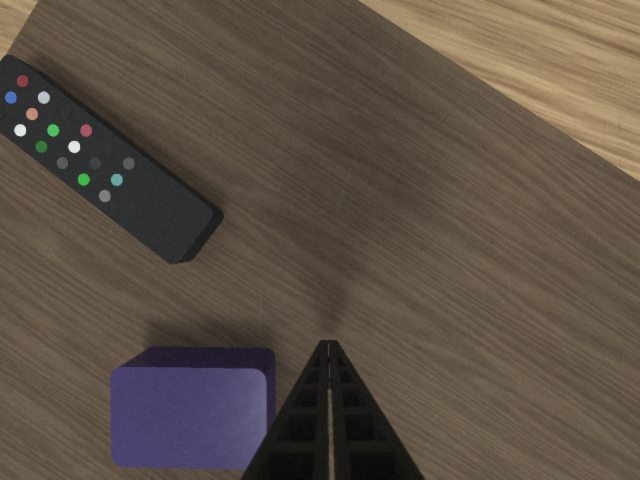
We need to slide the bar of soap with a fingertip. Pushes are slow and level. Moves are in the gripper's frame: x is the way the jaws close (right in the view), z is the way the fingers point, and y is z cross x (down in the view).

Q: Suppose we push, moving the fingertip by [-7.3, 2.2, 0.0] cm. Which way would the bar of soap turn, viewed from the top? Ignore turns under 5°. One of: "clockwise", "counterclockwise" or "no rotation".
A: counterclockwise
